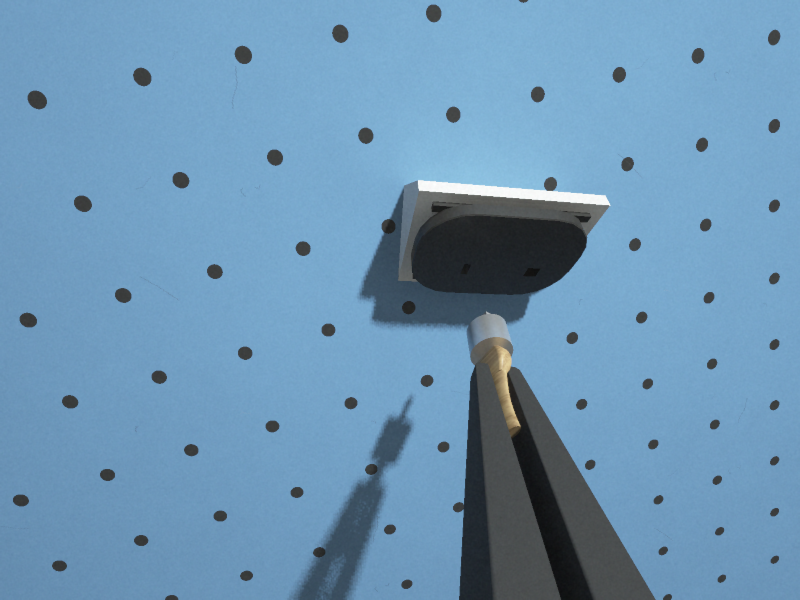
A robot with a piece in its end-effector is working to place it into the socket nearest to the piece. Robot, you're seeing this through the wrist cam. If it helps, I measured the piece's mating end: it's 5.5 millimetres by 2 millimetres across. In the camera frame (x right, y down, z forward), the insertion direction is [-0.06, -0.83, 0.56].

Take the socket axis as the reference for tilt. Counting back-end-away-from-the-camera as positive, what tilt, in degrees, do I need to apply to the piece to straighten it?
21 degrees

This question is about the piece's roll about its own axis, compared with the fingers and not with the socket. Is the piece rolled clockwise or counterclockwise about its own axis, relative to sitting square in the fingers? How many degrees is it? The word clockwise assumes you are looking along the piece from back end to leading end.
Unclear from this view: probably between 37° clockwise and 9° clockwise. A closer look or another angle would help.

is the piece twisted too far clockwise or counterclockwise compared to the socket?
clockwise

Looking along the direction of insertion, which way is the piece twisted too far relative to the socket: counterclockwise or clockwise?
clockwise
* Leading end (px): [483, 317]
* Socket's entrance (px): [465, 269]
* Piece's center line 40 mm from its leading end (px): [503, 406]
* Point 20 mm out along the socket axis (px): [473, 311]
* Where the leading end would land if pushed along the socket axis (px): [473, 266]
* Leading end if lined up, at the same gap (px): [475, 319]
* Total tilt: 21°
